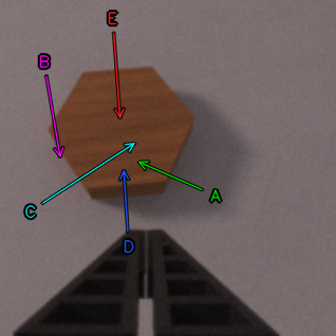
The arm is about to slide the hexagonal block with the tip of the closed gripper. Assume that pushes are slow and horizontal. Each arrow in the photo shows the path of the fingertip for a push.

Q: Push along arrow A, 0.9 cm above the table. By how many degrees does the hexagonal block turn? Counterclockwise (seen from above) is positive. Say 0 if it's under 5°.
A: -15
